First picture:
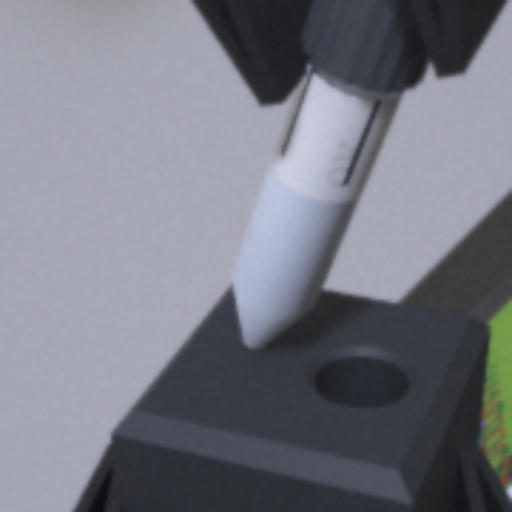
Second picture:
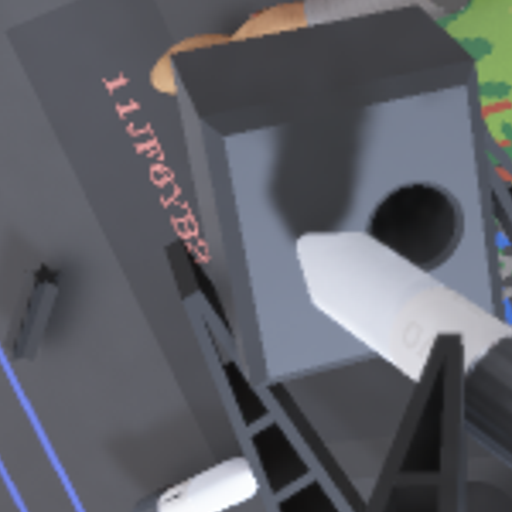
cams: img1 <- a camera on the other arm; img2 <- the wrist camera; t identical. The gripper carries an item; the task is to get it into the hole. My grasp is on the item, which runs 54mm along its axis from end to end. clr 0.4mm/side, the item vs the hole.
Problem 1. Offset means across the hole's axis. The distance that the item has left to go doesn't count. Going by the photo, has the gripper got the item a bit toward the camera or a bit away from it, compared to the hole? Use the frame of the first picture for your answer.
A bit away from the camera, 6.2 mm.
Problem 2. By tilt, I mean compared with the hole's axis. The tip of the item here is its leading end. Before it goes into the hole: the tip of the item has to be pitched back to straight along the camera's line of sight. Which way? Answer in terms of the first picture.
Toward the lens
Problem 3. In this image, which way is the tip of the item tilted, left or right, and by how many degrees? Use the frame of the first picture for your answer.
Left, 16 degrees
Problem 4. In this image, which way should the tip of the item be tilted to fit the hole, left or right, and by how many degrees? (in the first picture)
Right, 16 degrees
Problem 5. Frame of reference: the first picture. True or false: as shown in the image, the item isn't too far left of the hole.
False
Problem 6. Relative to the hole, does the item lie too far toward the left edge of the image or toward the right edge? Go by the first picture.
It lies too far toward the left edge.
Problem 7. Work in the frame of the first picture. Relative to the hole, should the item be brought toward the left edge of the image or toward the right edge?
It should be brought toward the right edge.
